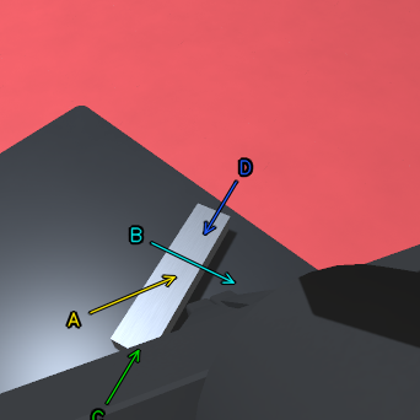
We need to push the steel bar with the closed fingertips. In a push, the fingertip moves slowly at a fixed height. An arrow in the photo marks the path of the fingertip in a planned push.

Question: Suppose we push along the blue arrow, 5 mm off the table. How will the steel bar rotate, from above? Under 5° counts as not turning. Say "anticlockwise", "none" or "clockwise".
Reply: none
